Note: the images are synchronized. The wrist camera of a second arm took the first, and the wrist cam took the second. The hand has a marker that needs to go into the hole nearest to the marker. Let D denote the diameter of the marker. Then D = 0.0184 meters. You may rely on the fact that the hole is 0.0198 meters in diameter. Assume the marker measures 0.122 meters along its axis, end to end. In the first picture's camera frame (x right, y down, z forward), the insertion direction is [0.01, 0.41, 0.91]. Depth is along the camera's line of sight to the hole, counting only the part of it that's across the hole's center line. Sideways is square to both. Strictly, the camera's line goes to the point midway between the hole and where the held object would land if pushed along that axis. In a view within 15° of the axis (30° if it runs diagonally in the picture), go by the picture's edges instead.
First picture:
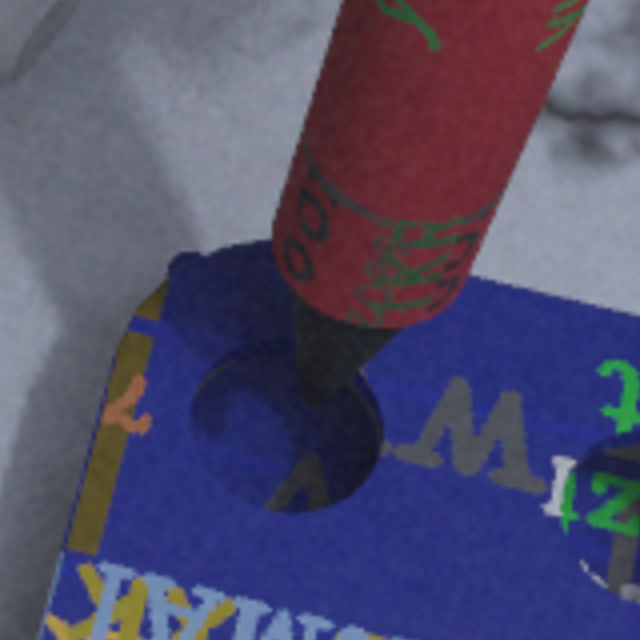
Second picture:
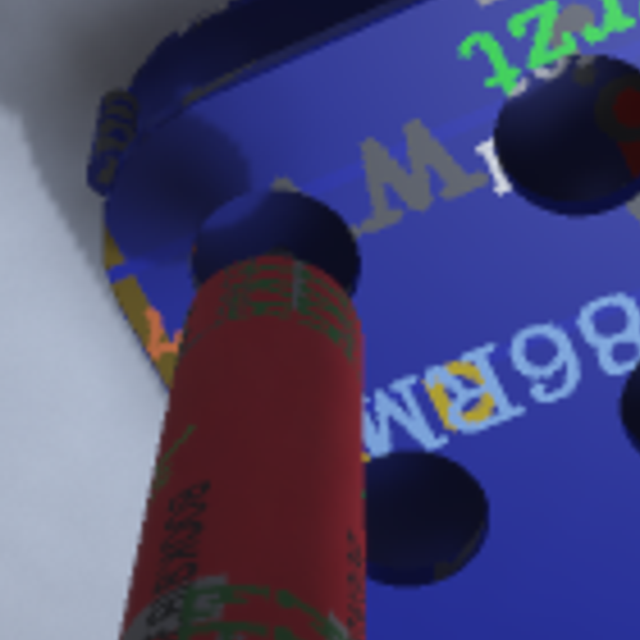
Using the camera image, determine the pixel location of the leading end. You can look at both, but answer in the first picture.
(312, 400)

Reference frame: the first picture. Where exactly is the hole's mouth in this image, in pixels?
(286, 424)

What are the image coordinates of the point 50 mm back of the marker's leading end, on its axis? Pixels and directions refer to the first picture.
(430, 84)

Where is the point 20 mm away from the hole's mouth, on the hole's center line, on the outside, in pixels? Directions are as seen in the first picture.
(319, 333)

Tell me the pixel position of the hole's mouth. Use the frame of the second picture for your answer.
(275, 267)

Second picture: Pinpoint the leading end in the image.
(280, 251)

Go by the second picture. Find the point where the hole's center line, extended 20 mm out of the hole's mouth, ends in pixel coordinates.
(275, 350)

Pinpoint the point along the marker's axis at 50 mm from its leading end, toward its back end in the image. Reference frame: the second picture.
(262, 436)

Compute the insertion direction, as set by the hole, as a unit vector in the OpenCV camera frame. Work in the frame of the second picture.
[0.03, -0.41, 0.91]

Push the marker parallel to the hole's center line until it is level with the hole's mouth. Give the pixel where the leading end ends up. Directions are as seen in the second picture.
(280, 244)

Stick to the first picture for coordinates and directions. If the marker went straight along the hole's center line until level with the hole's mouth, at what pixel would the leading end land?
(309, 408)

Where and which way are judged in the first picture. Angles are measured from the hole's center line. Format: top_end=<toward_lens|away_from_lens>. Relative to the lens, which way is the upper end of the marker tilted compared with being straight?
top_end=away_from_lens

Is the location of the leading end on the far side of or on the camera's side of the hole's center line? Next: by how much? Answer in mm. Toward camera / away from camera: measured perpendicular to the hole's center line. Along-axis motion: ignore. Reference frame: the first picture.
far side, 2.6 mm

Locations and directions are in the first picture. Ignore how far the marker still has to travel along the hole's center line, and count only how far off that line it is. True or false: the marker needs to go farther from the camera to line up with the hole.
False
